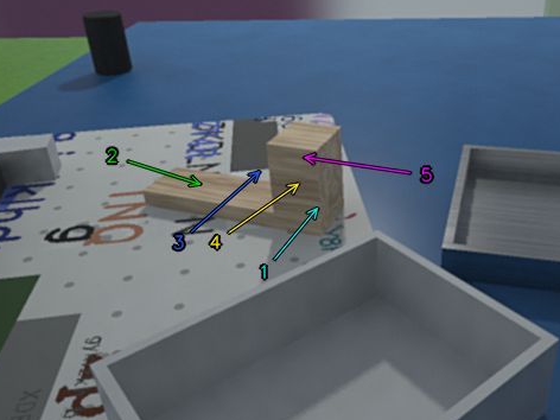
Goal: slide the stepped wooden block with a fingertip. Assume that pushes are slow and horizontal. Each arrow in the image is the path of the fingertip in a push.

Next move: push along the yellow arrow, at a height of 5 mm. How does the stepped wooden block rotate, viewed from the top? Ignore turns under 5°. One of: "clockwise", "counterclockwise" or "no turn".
clockwise
